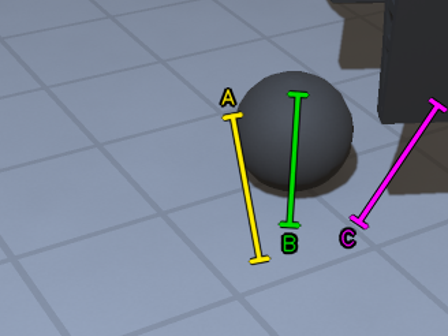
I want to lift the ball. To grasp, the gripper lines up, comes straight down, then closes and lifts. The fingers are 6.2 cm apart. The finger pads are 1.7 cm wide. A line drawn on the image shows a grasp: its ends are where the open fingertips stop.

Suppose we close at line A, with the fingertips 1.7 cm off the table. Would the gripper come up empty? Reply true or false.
true
